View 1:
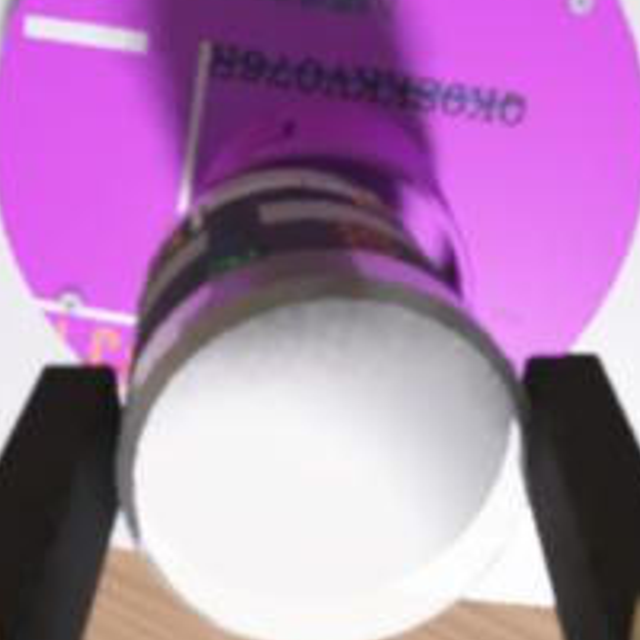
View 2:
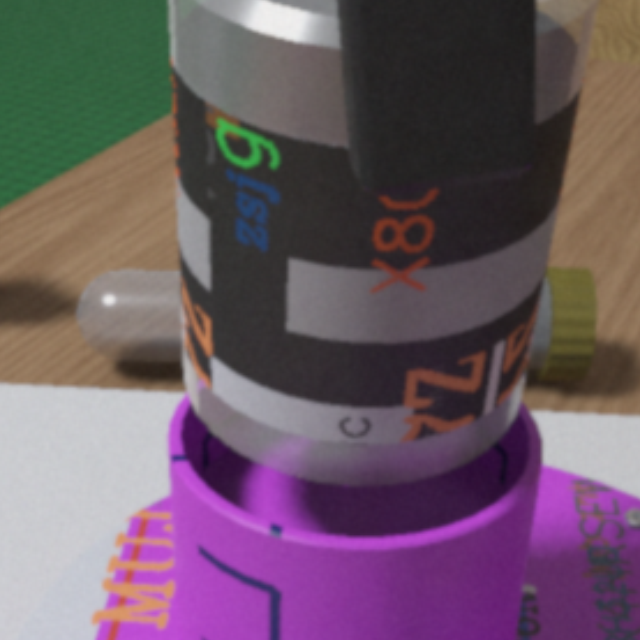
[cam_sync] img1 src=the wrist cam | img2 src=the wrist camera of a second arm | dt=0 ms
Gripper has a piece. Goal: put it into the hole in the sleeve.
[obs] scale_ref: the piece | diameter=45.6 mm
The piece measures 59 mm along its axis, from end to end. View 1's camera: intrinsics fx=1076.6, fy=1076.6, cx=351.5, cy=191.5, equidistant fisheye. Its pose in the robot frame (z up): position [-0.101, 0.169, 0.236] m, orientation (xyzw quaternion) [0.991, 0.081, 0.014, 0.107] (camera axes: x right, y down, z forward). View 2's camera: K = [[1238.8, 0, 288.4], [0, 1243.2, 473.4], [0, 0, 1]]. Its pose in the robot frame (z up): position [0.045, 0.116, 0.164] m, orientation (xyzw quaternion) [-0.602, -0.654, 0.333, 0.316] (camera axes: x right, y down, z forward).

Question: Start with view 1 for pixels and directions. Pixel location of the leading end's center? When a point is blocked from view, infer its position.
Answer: (285, 310)
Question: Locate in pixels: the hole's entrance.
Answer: (315, 300)
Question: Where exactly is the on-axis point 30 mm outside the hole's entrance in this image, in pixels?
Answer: (310, 370)
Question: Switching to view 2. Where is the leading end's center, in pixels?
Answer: (352, 380)
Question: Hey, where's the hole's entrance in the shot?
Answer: (354, 429)
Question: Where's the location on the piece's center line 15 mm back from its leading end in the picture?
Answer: (358, 289)
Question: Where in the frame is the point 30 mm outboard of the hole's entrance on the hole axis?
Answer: (365, 223)
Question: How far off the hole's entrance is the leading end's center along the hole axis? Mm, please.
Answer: 4.8 mm
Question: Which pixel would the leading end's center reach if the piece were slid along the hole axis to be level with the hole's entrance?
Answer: (350, 410)
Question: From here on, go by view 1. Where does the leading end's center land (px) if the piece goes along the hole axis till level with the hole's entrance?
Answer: (286, 300)
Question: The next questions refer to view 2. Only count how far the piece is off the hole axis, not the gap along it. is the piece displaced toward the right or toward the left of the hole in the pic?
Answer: toward the left
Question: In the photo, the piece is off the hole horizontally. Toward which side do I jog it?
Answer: The right side
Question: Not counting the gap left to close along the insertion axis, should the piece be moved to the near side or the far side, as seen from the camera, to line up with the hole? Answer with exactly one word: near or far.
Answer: near
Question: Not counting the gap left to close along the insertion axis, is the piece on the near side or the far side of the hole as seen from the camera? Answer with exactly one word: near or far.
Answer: far
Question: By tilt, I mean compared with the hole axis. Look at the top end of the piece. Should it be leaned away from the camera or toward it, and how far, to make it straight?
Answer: Away from the camera, 8 degrees
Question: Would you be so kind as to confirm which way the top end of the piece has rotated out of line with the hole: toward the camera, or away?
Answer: Toward
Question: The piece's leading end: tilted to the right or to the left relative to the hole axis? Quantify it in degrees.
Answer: left, 1°
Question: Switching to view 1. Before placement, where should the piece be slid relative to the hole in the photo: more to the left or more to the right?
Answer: It should be slid more to the right.
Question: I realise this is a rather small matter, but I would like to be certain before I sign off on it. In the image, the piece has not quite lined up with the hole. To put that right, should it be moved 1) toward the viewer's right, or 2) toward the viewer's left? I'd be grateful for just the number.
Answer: 1
